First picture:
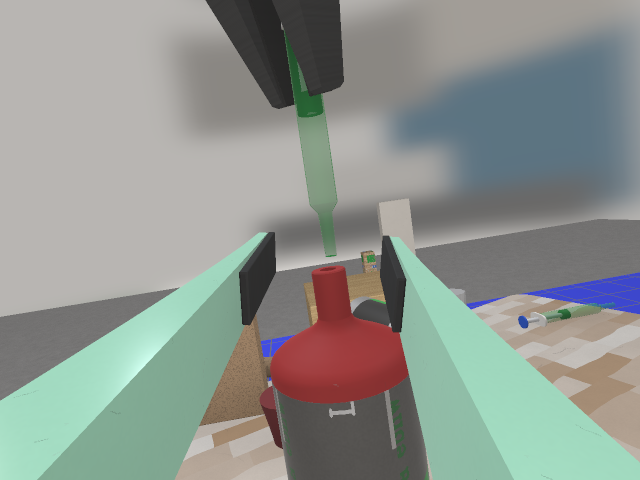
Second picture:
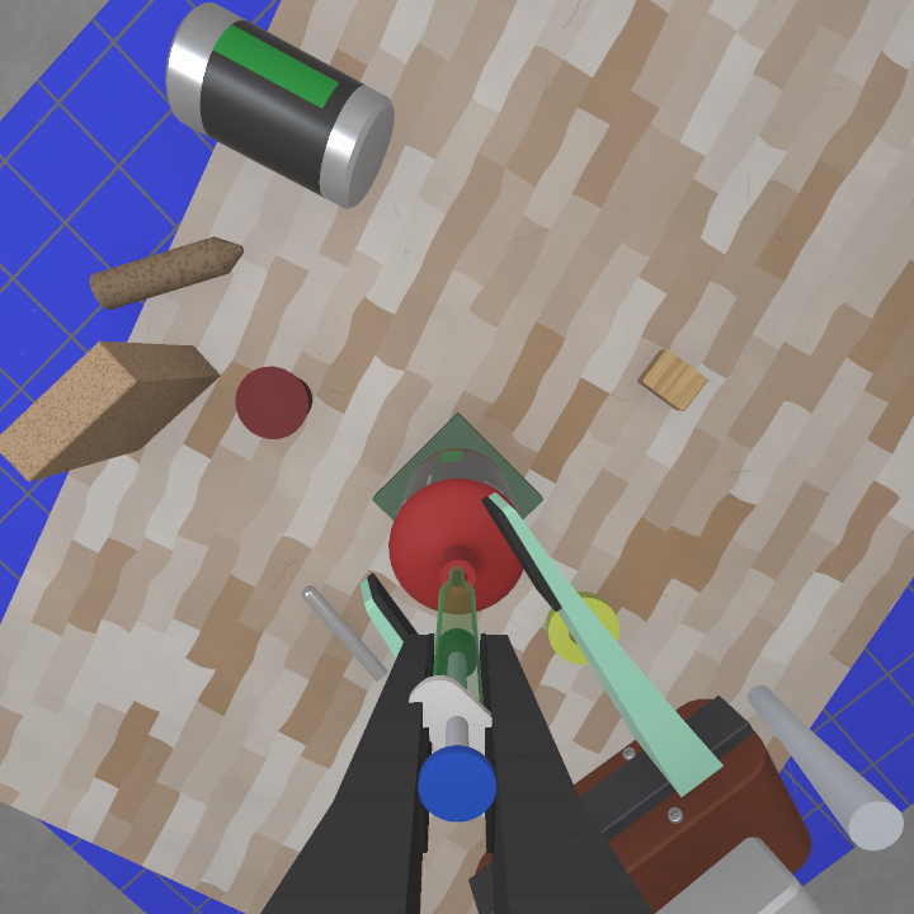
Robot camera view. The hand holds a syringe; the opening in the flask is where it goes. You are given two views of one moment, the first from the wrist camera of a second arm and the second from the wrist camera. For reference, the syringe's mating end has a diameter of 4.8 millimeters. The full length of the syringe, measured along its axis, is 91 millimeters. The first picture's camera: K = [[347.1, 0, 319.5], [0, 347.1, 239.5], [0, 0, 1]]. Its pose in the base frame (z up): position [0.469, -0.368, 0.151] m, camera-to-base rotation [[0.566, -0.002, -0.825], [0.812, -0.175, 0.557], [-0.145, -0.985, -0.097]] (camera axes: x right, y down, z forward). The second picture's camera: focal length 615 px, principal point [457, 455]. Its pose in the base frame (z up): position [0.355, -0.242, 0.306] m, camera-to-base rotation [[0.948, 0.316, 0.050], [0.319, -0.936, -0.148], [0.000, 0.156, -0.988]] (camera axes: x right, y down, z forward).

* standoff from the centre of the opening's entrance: 4 mm
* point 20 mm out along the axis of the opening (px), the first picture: [319, 209]
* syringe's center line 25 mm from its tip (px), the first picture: [320, 182]
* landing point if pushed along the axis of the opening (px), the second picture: [456, 567]
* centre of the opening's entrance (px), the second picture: [458, 578]
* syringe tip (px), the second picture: [456, 571]
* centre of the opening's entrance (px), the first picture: [328, 269]
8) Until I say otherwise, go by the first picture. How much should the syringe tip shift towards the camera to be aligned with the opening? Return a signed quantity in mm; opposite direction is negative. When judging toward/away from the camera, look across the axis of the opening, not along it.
+3
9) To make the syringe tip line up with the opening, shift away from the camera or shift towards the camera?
towards
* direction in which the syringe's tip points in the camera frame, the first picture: [0.14, 0.98, 0.10]
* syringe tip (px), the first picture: [331, 255]
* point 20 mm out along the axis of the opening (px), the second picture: [458, 605]
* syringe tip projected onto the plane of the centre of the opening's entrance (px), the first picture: [332, 266]
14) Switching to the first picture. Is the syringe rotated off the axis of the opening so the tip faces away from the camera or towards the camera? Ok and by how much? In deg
0 degrees
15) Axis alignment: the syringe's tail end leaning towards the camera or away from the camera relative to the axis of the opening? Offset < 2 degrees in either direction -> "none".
none
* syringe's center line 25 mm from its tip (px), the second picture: [456, 605]
